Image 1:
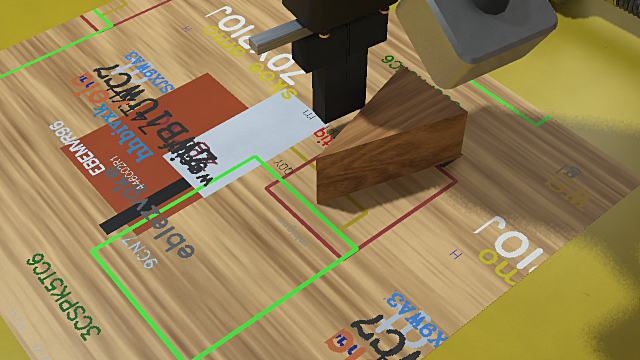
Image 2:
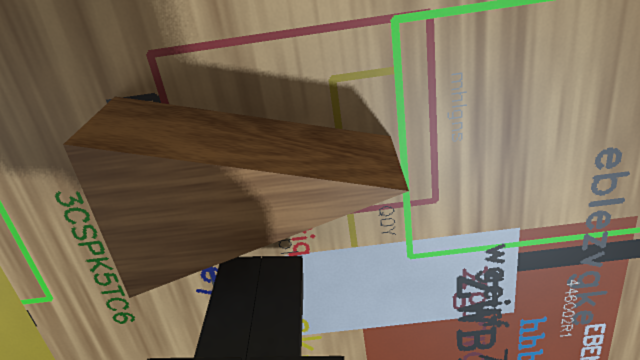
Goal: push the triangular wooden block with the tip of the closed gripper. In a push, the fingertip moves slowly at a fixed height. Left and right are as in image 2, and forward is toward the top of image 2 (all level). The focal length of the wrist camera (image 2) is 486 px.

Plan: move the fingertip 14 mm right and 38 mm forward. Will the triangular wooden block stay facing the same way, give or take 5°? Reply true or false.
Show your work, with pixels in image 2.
The push goes from (263, 268) to (305, 163).
In image 2, it goes mostly up.
The center of mass is at (212, 183). Projected to the push's height, it's at (215, 174).
The push's line passes right of the center of mass.
Pushing up, right of the center of mass, turns it counterclockwise.
Answer: false

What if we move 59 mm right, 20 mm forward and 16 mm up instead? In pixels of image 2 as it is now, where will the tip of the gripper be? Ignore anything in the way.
(467, 247)
